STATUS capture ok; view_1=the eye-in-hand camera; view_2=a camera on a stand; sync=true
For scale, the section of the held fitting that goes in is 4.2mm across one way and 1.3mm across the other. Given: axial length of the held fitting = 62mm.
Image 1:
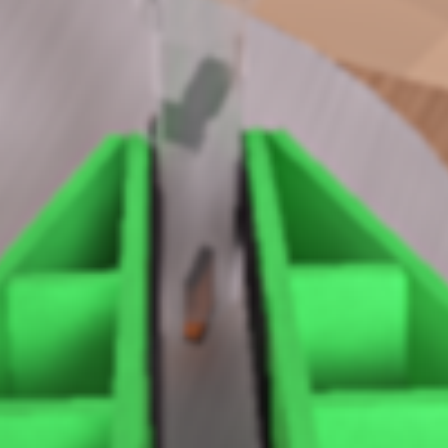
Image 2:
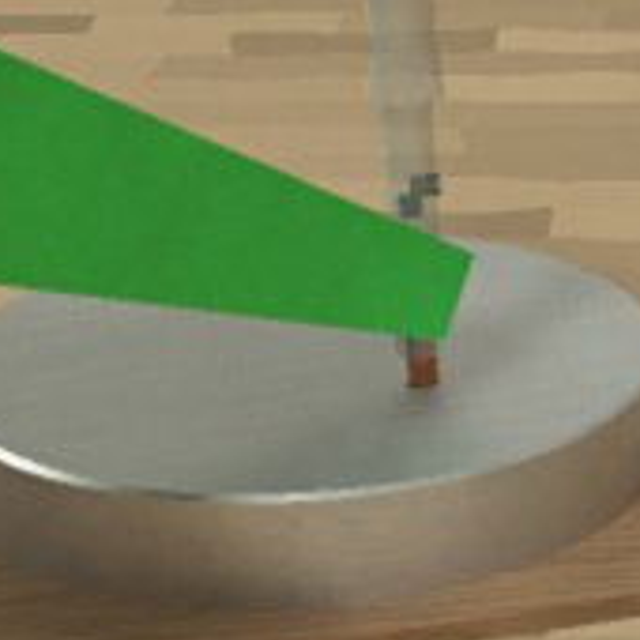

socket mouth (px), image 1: (200, 320)
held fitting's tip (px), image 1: (199, 318)
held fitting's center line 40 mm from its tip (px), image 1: (199, 17)
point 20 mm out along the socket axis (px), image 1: (196, 175)
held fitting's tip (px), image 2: (423, 382)
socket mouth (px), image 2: (423, 383)
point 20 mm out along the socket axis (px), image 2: (418, 250)
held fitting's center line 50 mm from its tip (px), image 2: (402, 47)
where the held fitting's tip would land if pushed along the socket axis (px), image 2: (423, 383)
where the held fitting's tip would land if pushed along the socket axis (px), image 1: (199, 320)

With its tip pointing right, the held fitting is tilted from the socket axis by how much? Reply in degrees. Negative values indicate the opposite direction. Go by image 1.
-0.8

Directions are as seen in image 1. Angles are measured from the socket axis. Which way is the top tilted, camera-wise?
Toward the camera.

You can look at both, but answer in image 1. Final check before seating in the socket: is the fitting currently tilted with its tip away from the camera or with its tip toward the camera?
It is tilted with its tip 2.0° away from the camera.

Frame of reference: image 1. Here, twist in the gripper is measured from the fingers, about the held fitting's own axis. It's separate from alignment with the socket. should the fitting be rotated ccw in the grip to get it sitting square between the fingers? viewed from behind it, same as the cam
yes

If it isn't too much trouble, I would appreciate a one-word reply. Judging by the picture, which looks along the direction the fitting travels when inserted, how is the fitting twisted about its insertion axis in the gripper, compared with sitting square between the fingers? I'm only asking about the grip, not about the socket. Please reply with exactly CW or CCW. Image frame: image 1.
CW

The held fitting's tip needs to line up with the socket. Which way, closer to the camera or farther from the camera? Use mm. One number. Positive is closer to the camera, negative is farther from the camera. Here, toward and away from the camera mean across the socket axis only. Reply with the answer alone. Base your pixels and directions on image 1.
0.0

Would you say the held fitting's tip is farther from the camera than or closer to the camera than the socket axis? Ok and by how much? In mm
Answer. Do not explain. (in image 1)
0.0 mm

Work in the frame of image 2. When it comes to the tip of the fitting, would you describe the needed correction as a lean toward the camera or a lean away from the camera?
Toward
